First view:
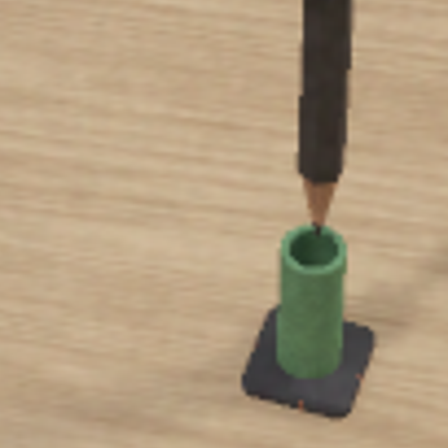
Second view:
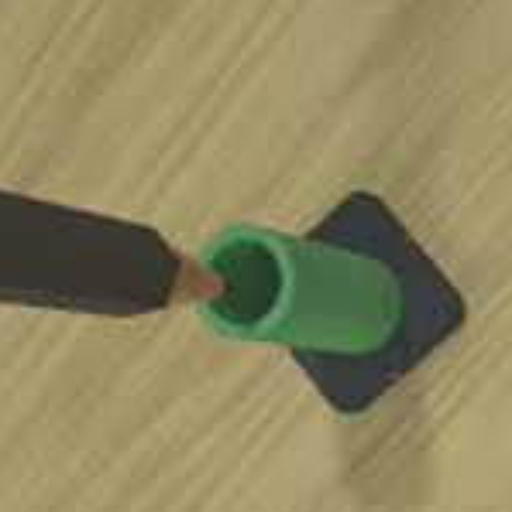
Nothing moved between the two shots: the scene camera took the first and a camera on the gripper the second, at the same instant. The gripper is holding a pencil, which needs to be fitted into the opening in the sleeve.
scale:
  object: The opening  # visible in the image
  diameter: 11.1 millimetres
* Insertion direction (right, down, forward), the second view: [0.45, 0.01, 0.89]

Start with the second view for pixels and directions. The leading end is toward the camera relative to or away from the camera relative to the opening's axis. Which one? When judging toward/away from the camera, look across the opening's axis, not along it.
Toward
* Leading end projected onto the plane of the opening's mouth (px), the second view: (244, 291)
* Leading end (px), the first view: (317, 235)
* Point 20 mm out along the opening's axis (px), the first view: (316, 189)
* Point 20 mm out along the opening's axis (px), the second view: (161, 266)
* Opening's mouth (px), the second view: (240, 281)
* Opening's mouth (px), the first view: (313, 247)
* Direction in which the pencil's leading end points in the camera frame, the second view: [0.45, 0.00, 0.89]
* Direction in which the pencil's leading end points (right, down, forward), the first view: [0.05, 0.70, 0.71]
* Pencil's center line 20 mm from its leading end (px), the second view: (152, 275)
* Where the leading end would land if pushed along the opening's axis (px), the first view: (317, 243)
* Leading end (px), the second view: (233, 289)
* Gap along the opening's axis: 3.1 mm

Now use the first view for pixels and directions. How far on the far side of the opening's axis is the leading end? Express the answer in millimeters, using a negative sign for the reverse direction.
1.2
